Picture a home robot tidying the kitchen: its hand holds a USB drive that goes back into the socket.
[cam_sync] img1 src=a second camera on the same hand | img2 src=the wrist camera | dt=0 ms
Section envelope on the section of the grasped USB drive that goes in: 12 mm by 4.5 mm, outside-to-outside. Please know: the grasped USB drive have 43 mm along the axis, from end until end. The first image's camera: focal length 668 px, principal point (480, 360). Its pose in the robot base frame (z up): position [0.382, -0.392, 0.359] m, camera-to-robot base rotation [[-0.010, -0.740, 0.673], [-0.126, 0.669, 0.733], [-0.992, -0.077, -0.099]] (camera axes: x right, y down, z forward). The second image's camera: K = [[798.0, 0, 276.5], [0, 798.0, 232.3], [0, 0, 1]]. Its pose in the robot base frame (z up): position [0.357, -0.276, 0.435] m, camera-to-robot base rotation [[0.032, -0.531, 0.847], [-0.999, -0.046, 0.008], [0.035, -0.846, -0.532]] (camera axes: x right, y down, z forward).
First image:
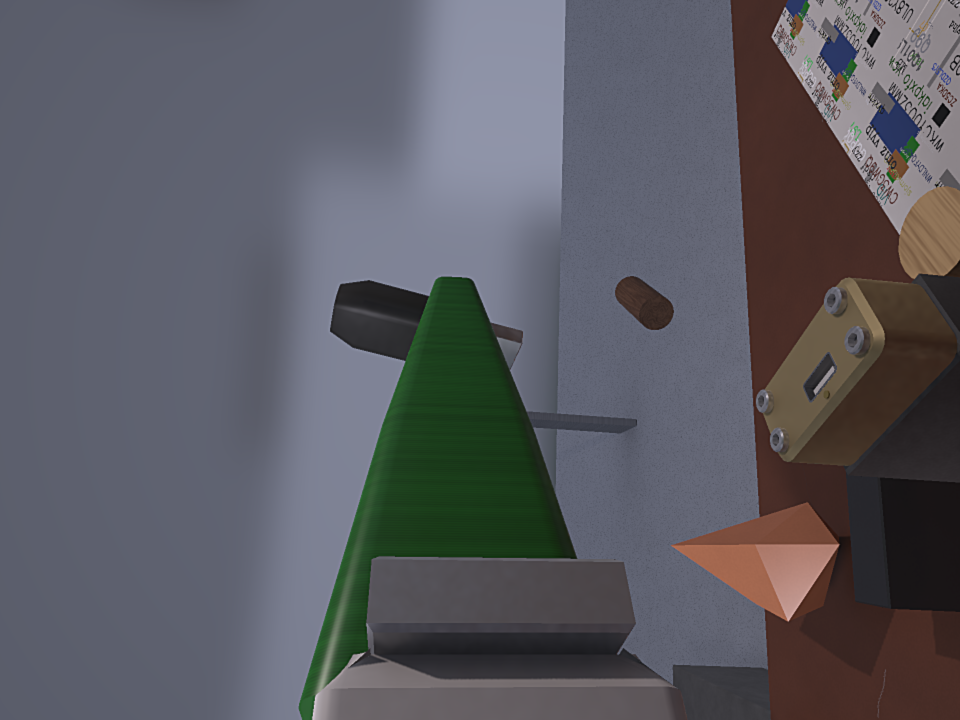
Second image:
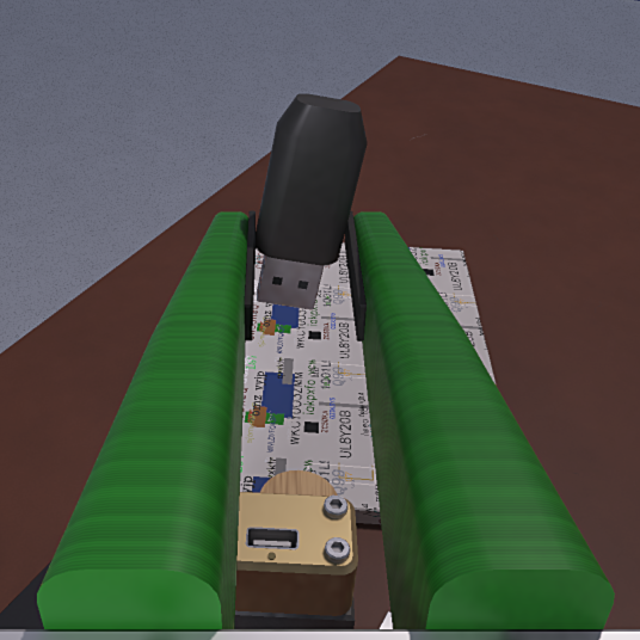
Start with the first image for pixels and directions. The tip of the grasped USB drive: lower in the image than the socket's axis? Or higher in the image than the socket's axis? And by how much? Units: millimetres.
0.2 mm lower

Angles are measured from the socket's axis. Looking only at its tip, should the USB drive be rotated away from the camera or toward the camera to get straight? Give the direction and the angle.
Toward the camera, 2°

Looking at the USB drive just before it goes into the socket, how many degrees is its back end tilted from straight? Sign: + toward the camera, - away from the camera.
+2°

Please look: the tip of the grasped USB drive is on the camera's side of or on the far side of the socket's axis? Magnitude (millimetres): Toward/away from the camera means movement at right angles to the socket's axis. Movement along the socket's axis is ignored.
0.3 mm to the camera's side

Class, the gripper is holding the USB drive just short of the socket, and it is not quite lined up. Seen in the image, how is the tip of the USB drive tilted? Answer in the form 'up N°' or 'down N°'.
down 10°

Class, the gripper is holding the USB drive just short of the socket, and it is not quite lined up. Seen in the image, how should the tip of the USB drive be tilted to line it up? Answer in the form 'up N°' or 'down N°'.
up 10°
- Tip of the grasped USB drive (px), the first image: (515, 354)
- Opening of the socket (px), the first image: (819, 377)
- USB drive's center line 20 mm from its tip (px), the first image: (433, 333)
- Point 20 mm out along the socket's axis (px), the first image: (743, 371)
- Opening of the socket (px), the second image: (272, 538)
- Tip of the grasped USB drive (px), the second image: (284, 300)
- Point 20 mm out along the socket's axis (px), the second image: (275, 486)
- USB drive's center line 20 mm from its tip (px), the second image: (303, 215)
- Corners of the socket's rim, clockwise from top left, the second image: (248, 528), (297, 530), (296, 548), (247, 545)
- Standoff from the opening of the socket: 77.3 mm
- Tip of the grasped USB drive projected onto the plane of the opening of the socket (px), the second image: (272, 539)
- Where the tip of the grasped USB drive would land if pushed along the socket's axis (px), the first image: (820, 378)
